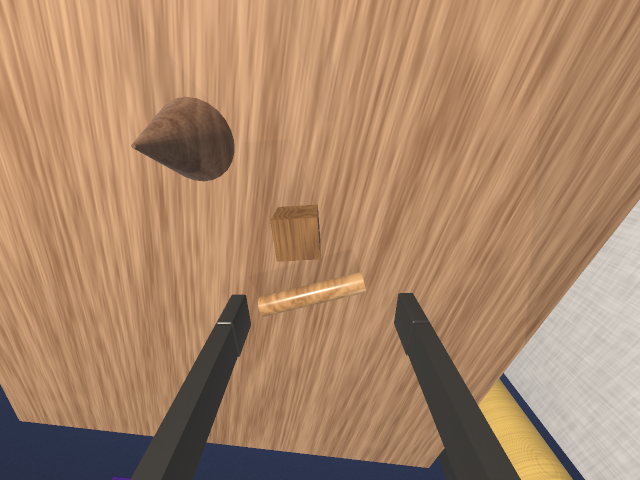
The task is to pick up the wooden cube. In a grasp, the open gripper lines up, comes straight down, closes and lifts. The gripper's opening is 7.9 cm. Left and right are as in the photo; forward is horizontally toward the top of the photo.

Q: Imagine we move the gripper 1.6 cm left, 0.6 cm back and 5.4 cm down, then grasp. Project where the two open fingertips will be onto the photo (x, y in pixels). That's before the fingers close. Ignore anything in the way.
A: (248, 268) and (353, 267)

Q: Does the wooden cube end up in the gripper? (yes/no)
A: no

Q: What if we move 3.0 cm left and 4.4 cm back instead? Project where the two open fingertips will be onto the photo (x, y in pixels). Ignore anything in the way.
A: (208, 366) and (336, 365)

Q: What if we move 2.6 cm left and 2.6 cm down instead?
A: (219, 282) and (343, 281)

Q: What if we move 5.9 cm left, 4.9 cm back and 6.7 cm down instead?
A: (210, 301) and (299, 300)

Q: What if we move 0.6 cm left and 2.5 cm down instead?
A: (250, 283) and (375, 282)
